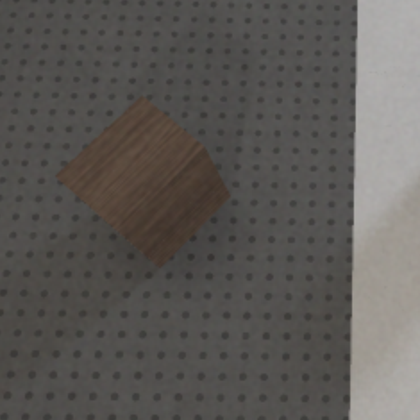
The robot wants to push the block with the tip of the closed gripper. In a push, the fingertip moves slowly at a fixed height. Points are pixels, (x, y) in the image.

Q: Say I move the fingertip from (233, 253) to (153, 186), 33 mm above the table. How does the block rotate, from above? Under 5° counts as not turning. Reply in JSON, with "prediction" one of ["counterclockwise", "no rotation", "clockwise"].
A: {"prediction": "no rotation"}
